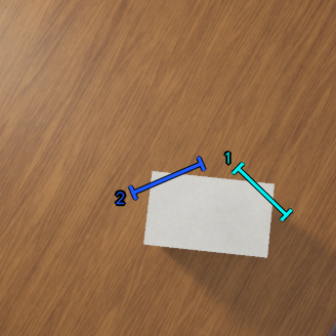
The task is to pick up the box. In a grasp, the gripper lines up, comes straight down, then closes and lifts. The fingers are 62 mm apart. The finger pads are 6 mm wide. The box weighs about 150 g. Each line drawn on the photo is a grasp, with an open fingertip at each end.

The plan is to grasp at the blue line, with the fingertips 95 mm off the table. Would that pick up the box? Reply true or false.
false
